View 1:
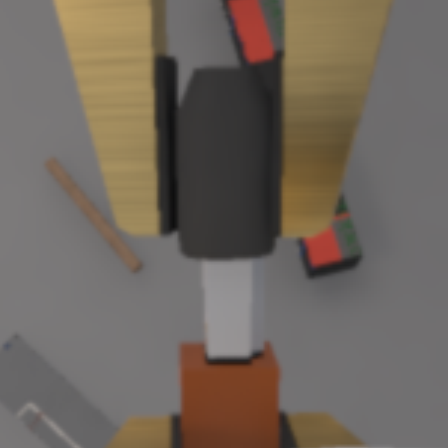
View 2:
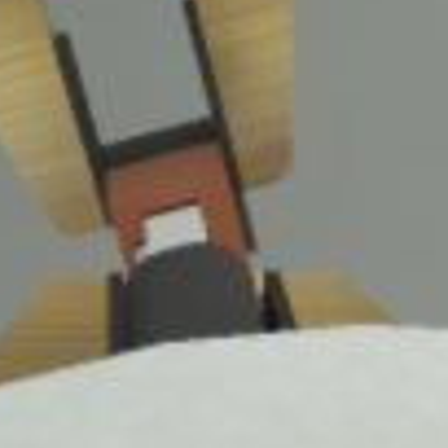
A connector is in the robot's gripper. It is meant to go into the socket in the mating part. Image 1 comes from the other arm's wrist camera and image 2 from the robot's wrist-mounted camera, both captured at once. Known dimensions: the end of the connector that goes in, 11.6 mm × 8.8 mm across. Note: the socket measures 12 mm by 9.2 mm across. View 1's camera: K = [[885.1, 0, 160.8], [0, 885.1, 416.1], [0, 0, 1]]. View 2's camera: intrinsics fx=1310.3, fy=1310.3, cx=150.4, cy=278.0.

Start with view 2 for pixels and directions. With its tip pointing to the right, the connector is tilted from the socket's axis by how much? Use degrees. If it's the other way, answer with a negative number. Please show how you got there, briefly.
Tip at (184, 254)
20 mm back along its center line: (193, 320)
If it were straight, that would be at (193, 321)
The difference has a component of 0.6 px to the right
At about 9.31 px/mm, that's 0.6 / 9.31 = 0.1 mm
Its tail end leans asin(0.1 / 20) = 0° that way
Answer: 0
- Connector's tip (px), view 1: (227, 347)
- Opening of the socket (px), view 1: (226, 354)
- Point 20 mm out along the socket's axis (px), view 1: (226, 225)
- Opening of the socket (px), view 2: (183, 251)
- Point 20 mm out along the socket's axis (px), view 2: (192, 316)
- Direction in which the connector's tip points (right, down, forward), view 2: [-0.03, -0.37, 0.93]
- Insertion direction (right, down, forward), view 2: [-0.02, -0.37, 0.93]
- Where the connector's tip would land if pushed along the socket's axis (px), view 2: (183, 251)
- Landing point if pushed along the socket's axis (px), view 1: (227, 354)
